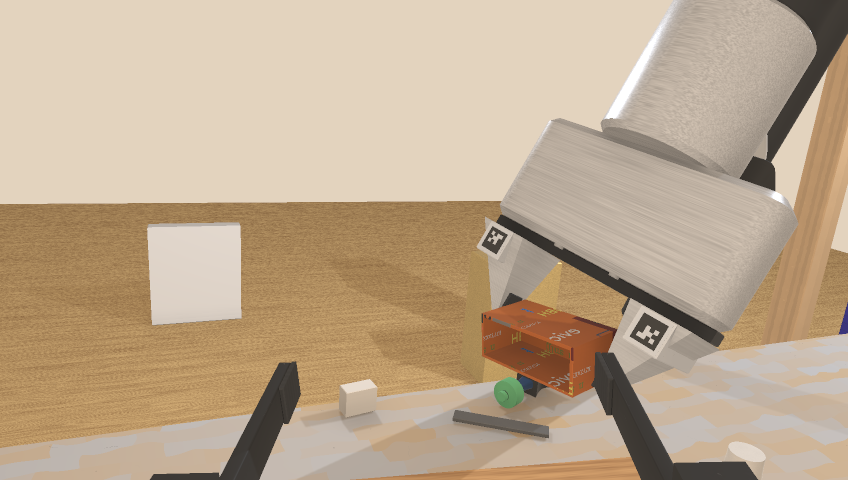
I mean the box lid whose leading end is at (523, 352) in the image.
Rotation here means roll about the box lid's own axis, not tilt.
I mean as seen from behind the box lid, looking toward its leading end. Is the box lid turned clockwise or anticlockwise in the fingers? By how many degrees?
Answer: Clockwise, 14.6 degrees
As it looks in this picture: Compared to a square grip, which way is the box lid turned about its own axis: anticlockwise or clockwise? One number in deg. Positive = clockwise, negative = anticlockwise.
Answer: -14.6
